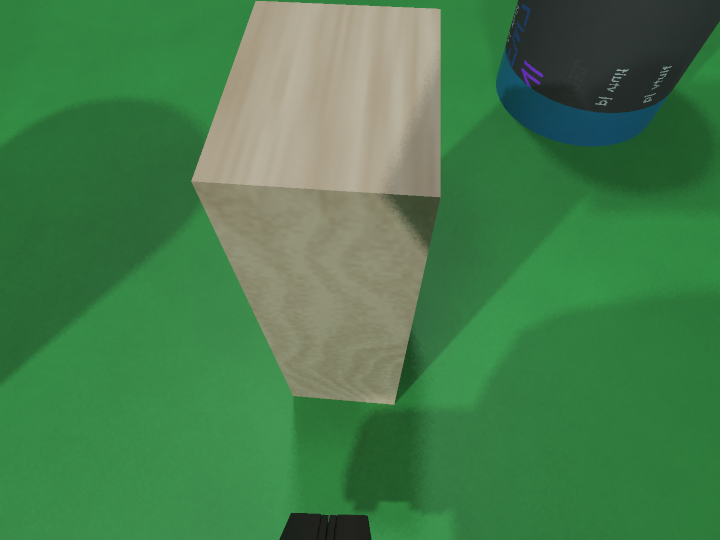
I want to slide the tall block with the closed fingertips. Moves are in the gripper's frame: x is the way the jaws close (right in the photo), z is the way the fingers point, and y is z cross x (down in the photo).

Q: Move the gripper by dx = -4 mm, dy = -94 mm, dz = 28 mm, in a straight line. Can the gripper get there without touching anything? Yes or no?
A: No
